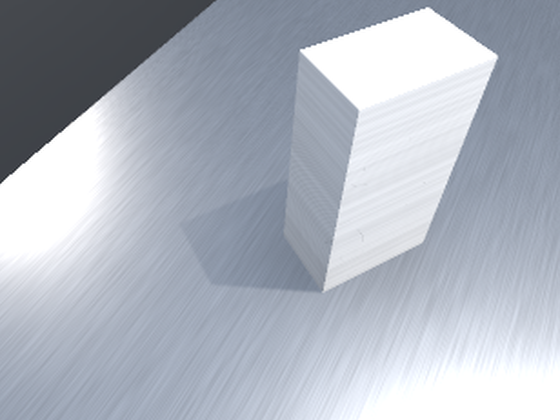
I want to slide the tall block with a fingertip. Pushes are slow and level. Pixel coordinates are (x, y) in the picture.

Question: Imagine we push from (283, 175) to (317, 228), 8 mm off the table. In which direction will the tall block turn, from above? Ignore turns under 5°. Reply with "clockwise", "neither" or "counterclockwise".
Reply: counterclockwise

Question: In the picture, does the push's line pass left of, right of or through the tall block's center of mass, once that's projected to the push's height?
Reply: Left of it

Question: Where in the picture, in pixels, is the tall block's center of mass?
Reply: (371, 162)

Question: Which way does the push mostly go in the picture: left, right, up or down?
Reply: down
